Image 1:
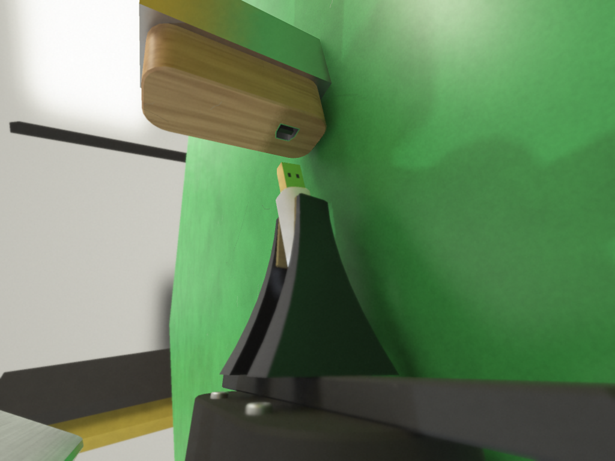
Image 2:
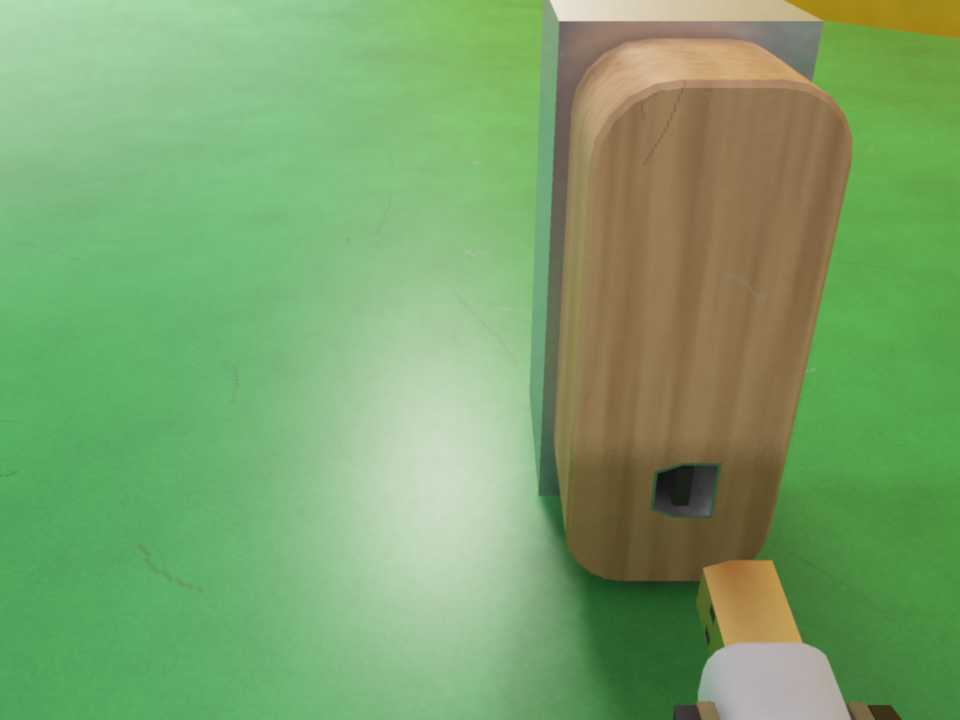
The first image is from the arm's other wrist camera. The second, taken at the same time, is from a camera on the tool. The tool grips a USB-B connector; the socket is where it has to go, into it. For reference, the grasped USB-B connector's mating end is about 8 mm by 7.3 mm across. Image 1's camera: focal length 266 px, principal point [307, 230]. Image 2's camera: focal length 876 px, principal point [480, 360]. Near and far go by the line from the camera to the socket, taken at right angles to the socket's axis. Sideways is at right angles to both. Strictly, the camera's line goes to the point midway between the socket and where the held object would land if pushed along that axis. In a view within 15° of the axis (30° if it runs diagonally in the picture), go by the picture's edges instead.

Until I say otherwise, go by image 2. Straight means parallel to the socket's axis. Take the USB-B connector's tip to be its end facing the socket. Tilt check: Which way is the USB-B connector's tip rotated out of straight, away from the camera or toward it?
The tip is rotated 2.8° toward the camera.

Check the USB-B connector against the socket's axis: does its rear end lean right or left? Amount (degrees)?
left, 1.2°

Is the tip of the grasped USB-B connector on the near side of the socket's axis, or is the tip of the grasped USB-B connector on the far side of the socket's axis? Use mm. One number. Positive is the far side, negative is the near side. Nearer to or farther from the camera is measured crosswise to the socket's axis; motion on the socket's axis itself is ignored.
-2

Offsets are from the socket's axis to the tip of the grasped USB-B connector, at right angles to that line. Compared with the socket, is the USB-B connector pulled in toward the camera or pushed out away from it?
Pulled in
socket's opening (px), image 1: [286, 133]
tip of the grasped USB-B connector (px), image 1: [286, 168]
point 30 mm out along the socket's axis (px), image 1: [296, 193]
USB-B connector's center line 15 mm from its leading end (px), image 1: [293, 202]
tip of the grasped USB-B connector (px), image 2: [731, 584]
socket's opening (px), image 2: [684, 490]
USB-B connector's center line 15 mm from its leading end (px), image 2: [768, 703]
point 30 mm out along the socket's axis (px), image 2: [743, 677]
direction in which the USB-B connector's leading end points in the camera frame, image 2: [0.00, -0.55, 0.83]
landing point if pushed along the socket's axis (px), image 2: [694, 473]
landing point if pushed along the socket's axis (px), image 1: [280, 129]

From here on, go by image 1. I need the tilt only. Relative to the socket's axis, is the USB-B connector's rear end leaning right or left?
right
